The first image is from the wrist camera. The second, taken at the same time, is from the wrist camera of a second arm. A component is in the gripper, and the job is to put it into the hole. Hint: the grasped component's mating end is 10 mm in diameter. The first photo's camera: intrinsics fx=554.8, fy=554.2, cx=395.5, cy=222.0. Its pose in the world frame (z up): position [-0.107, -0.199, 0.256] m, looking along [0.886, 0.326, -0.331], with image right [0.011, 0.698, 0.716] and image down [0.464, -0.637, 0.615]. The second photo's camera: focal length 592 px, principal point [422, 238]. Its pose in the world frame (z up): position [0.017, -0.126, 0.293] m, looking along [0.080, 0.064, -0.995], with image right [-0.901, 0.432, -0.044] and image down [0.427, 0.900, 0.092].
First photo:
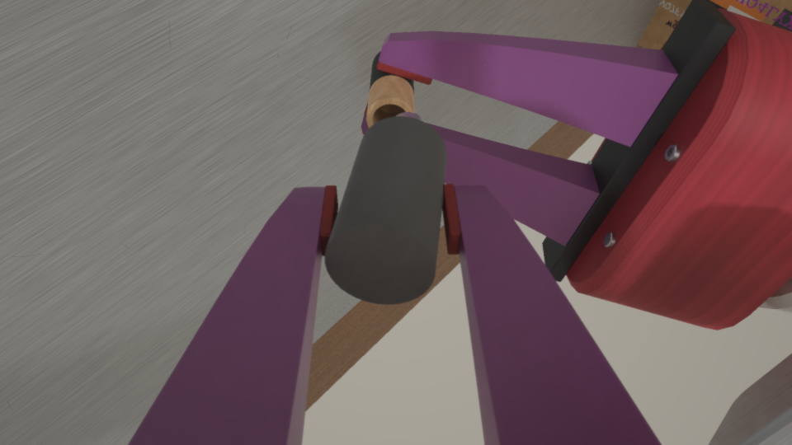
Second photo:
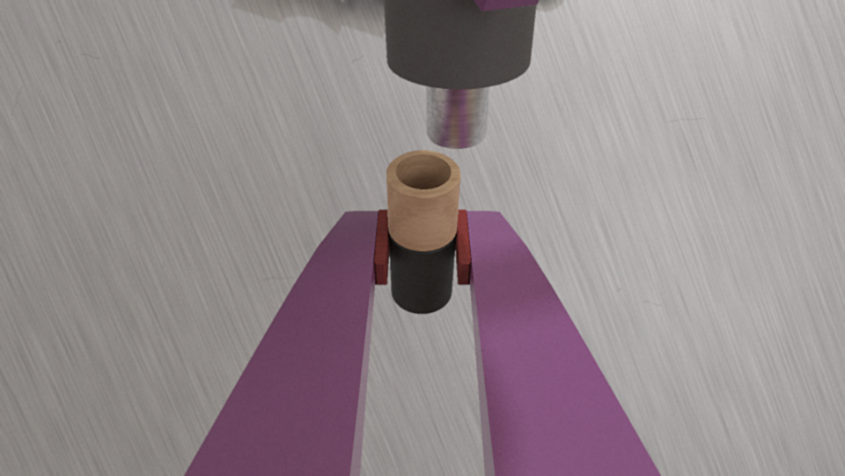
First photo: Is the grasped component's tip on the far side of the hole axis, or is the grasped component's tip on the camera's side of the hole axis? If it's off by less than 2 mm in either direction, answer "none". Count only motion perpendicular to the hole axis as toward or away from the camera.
Camera's side

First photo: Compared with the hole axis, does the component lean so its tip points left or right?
Right

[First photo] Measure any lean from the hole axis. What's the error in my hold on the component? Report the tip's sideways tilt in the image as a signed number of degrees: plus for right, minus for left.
6.3°

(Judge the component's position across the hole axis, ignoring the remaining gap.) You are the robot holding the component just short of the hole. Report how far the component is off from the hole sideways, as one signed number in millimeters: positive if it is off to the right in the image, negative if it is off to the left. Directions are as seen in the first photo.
+5.1 mm

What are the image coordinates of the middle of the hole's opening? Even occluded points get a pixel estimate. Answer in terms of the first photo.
[390, 120]

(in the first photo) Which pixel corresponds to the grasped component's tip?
[408, 127]

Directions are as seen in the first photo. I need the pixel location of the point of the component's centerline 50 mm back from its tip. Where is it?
[381, 258]

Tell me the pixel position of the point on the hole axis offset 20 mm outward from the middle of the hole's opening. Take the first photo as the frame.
[388, 159]

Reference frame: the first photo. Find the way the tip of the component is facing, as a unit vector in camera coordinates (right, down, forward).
[0.13, -0.65, 0.75]

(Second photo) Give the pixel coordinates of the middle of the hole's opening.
[423, 171]

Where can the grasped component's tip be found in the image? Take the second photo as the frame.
[456, 134]

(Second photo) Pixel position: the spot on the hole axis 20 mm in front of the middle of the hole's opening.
[425, 73]

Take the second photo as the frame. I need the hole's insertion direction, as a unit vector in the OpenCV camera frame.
[-0.01, 0.70, 0.71]

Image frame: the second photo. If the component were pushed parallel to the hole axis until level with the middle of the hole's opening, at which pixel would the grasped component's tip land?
[453, 185]

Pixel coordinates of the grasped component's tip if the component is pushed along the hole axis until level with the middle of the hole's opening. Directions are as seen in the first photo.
[408, 107]
